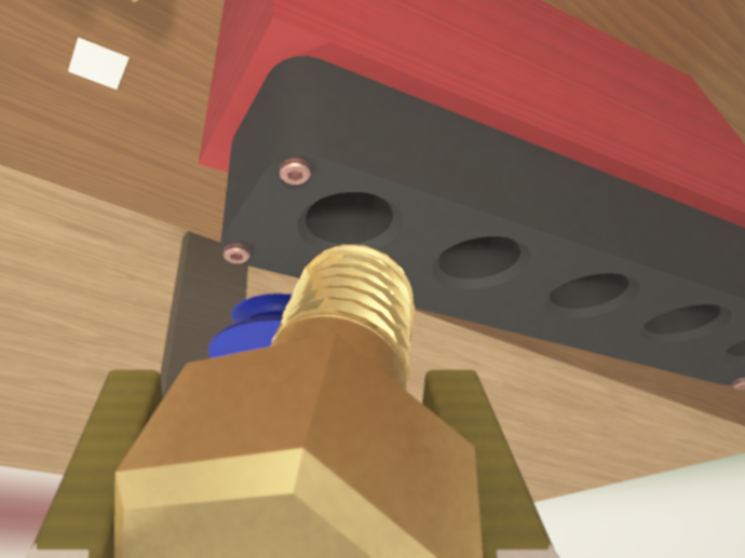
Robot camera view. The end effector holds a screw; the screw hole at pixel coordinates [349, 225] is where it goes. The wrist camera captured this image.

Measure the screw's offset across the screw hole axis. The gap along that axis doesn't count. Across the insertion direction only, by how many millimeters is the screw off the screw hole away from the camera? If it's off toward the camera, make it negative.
-23 mm
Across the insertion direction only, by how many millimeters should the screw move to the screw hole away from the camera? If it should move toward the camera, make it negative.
+23 mm
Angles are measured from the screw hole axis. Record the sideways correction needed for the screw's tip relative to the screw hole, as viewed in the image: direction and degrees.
Left, 11°
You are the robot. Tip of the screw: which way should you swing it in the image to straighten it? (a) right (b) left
b
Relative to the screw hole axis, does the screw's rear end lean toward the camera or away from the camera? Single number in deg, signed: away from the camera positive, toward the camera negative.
-30
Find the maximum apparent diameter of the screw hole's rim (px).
89 px
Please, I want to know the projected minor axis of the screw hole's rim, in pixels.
52 px
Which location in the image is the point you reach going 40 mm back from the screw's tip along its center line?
[303, 496]
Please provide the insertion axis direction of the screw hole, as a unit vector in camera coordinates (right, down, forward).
[0.00, -0.73, 0.68]
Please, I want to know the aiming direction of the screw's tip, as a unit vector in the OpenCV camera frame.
[0.24, -0.31, 0.92]
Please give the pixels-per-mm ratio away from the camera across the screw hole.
2.5
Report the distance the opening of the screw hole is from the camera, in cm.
13.3 cm
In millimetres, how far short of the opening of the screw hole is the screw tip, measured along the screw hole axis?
31 mm
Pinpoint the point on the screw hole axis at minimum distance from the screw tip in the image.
[360, 350]
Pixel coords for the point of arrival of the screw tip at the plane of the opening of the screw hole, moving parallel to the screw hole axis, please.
[344, 161]
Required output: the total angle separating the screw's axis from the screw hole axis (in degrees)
31°
